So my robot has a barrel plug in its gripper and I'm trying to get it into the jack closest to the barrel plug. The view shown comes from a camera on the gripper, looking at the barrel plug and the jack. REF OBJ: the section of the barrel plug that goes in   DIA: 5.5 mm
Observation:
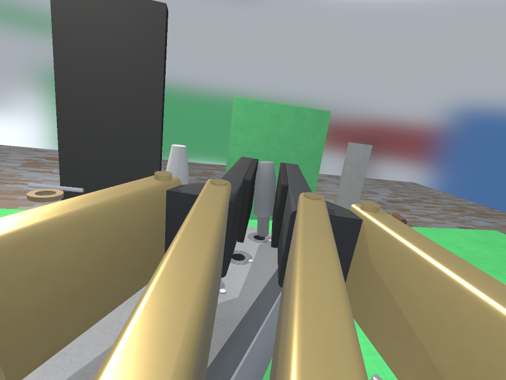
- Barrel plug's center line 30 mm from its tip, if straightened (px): [272, 172]
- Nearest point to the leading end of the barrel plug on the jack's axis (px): [260, 233]
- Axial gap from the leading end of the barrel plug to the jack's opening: 2.3 mm
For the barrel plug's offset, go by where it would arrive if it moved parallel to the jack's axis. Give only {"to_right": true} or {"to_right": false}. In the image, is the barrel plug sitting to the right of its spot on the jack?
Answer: {"to_right": true}
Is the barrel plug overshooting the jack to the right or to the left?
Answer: right
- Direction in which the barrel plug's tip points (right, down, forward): [-0.04, 0.97, 0.24]
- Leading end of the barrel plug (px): [262, 235]
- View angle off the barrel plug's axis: 67 degrees
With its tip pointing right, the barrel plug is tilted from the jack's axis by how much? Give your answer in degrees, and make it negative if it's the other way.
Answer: +5
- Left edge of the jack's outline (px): [253, 236]
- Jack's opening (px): [259, 237]
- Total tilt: 5 degrees
